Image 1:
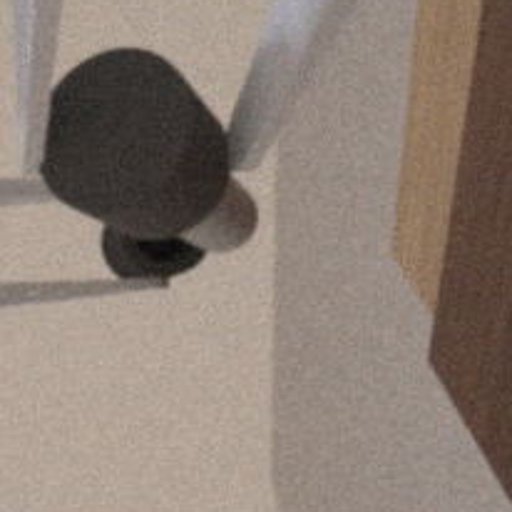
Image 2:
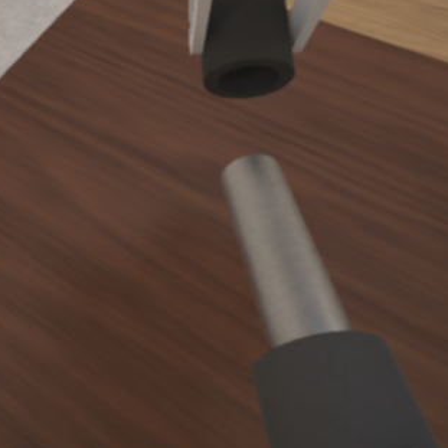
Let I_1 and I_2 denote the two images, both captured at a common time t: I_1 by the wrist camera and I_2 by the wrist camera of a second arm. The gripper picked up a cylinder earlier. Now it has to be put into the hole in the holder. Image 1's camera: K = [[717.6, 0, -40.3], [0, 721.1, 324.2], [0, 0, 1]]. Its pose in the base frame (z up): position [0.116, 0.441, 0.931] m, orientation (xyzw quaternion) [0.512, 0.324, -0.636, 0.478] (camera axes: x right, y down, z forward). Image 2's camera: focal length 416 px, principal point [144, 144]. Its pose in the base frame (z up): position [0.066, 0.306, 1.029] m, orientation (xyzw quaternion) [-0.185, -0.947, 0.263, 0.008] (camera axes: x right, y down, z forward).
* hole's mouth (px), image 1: [167, 230]
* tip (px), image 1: [221, 218]
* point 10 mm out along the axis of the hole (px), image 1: [175, 227]
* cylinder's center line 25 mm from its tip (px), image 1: [195, 198]
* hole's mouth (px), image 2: [247, 80]
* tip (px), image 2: [250, 176]
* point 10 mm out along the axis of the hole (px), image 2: [250, 111]
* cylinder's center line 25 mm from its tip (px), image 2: [276, 247]
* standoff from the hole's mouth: 27.9 mm
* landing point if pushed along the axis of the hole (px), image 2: [242, 91]
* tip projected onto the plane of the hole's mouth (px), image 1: [192, 230]

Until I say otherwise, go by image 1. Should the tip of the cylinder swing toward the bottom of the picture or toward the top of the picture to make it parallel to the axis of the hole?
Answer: up

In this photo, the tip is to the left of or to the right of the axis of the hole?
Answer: right

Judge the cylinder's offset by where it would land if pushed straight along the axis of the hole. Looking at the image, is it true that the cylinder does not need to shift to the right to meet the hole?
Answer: Yes
